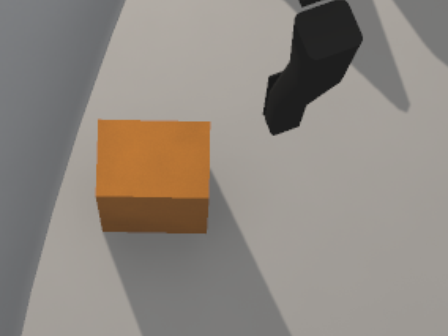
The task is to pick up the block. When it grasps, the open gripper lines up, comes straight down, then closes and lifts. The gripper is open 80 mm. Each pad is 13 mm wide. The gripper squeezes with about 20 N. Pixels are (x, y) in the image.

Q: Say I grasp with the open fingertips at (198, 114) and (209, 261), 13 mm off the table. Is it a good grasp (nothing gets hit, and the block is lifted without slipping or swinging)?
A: Yes.
